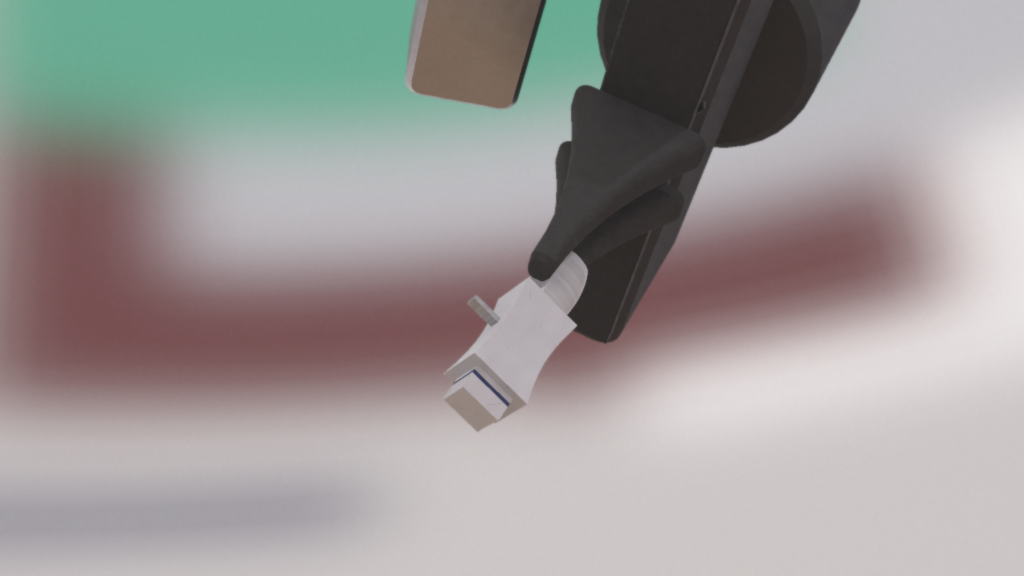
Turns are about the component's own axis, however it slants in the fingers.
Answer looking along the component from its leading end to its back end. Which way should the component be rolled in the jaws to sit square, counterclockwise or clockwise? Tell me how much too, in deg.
27° counterclockwise
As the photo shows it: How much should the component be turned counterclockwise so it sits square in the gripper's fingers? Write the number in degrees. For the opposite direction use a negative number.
+27
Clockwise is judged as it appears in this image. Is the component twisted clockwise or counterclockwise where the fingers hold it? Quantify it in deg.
27° clockwise
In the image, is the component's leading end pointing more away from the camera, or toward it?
toward
